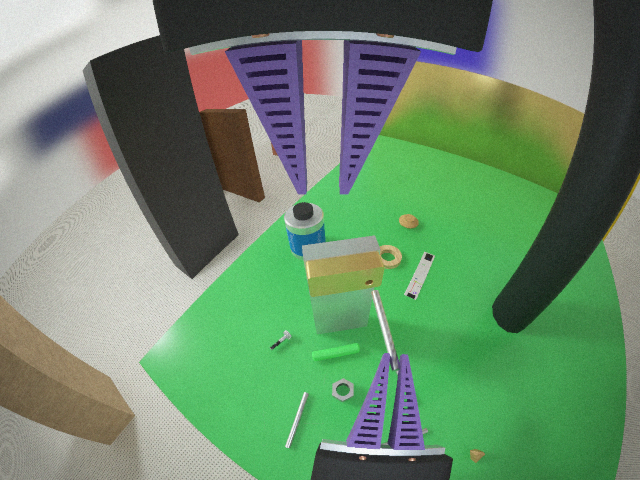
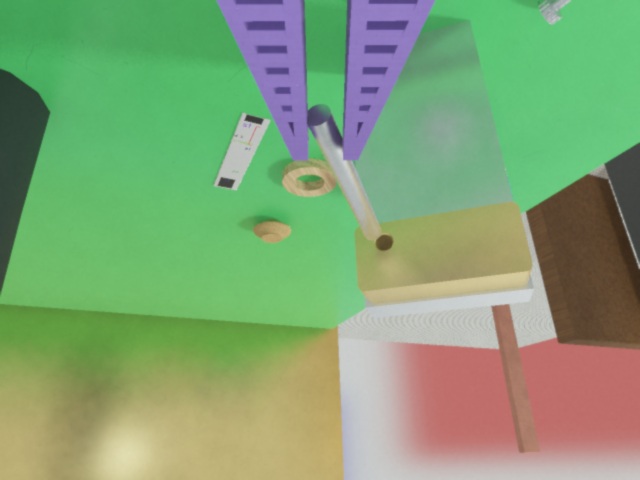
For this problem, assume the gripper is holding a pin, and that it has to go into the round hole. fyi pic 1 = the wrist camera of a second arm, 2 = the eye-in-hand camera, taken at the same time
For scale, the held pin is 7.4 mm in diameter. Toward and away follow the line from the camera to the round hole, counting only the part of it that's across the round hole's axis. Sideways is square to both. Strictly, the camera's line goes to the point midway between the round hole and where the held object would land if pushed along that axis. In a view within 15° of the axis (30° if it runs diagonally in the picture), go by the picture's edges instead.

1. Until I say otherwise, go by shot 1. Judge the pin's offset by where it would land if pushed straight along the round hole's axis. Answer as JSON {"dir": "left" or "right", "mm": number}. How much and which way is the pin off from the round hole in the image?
{"dir": "right", "mm": 2.5}
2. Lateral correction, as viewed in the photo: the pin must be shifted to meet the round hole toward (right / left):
Left
